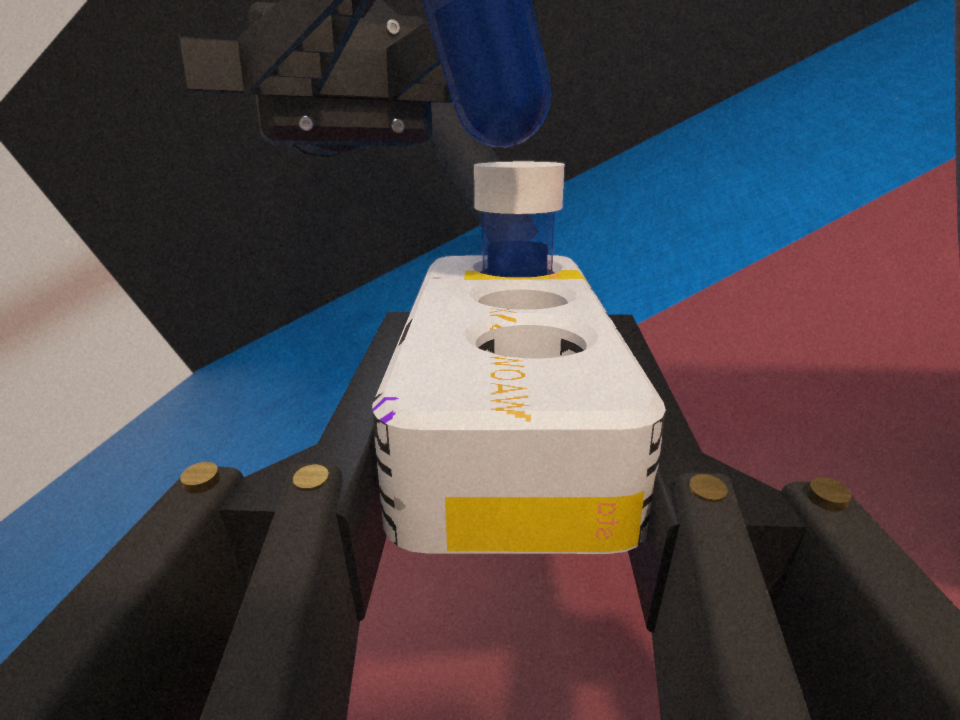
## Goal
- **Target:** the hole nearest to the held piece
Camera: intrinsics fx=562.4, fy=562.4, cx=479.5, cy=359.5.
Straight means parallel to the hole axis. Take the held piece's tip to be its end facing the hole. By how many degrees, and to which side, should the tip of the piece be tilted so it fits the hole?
17° to the left
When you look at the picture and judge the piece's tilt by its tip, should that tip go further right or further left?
The tip should go further left.
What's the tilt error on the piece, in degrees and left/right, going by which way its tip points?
17° right
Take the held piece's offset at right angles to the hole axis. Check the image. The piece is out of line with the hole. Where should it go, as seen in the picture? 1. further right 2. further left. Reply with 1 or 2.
1
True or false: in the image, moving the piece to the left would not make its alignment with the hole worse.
False
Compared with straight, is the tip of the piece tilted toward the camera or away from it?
The tip is tilted 3° away from the camera.
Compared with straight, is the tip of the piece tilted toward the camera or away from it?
The tip is tilted 3° away from the camera.
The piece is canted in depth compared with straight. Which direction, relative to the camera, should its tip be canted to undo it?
Toward the camera
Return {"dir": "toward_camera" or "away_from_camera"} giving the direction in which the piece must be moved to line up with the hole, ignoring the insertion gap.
{"dir": "away_from_camera"}
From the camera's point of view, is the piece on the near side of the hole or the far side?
The near side.
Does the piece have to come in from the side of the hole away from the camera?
No
